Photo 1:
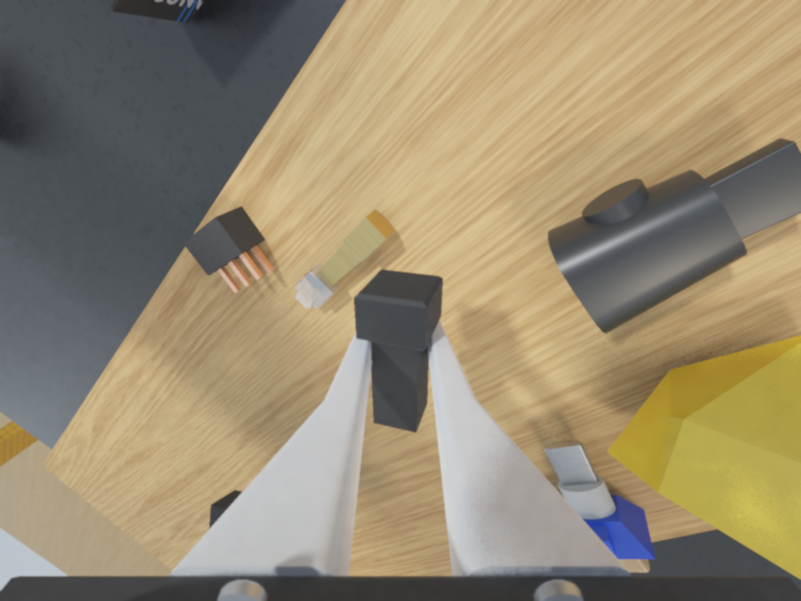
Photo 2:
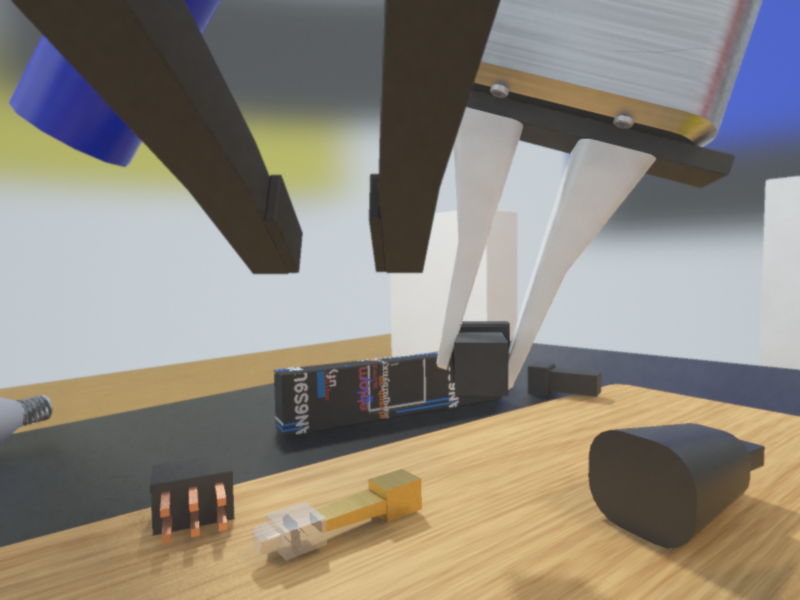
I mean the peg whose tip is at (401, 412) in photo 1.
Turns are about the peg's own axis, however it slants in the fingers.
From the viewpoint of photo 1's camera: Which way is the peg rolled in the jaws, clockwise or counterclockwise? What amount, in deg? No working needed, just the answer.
Clockwise, 18 deg
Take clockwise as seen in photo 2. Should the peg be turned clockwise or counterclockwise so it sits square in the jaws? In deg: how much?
Clockwise, 18 deg
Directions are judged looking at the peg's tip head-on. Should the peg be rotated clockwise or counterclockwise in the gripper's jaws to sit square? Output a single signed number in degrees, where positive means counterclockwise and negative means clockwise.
-18
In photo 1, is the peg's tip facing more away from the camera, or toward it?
Away
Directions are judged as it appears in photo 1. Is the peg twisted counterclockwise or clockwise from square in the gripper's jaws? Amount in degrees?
Clockwise, 18 deg
